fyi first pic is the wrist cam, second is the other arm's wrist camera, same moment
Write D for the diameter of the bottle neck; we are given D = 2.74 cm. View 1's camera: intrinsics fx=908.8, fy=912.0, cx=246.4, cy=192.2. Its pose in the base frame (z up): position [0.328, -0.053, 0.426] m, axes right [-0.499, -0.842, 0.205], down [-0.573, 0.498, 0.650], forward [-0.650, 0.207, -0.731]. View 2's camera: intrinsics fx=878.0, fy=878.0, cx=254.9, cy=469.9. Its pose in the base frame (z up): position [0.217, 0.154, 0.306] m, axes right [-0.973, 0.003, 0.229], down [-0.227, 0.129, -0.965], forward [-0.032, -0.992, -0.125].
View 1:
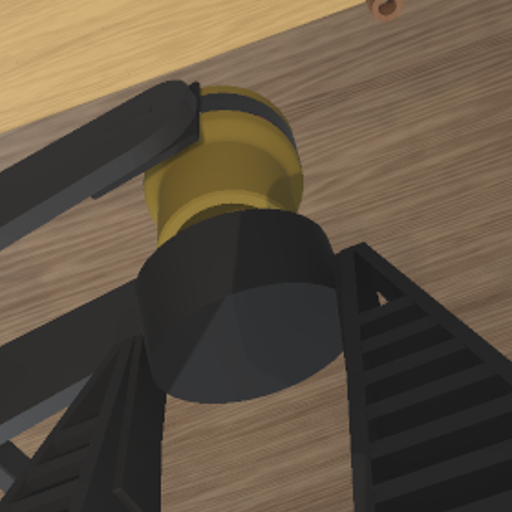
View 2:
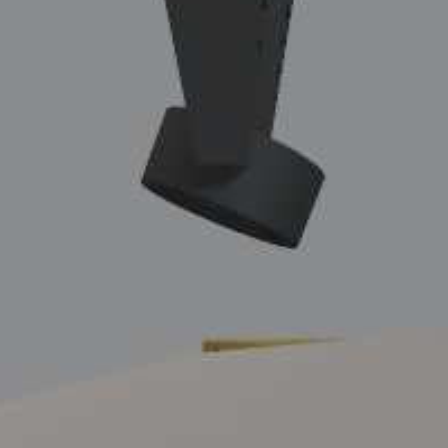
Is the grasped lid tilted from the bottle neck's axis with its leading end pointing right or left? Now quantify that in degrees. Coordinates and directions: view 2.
21.4° left
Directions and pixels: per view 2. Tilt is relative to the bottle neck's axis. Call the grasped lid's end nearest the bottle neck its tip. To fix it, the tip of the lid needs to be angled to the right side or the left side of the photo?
It needs to be angled to the right side.
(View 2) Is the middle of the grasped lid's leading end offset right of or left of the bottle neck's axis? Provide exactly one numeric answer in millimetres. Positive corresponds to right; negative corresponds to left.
-10.7
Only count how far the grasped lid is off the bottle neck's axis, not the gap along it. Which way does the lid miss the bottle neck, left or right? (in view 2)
left
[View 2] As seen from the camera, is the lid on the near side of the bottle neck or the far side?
far
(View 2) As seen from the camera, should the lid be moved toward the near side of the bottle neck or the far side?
near
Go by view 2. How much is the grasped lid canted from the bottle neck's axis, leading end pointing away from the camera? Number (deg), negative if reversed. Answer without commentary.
0.7
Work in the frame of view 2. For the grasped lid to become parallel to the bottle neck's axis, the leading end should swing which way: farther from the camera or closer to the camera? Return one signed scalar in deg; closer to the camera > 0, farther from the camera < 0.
0.7
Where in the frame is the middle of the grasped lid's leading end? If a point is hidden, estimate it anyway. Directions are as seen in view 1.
(233, 273)
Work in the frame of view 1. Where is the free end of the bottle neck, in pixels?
(231, 255)
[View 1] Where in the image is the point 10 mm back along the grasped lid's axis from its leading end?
(250, 327)
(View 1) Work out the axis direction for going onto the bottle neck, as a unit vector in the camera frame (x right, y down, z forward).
[-0.07, -0.51, 0.86]
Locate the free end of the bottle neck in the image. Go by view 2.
(277, 339)
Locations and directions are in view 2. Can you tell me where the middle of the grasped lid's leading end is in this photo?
(219, 216)
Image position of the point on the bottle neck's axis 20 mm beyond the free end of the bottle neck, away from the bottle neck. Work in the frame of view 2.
(277, 227)
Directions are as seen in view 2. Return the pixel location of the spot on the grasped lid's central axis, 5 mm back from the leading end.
(229, 190)
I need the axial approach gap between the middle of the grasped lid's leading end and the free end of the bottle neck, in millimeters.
22.8
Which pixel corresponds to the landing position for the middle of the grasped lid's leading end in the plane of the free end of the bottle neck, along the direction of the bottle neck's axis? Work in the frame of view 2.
(219, 339)
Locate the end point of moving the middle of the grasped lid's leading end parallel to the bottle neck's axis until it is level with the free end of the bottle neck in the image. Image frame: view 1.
(225, 198)
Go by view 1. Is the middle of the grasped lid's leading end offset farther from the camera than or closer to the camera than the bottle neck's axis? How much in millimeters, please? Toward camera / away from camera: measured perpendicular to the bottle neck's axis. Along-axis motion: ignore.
12.3 mm closer
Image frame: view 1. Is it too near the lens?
Yes
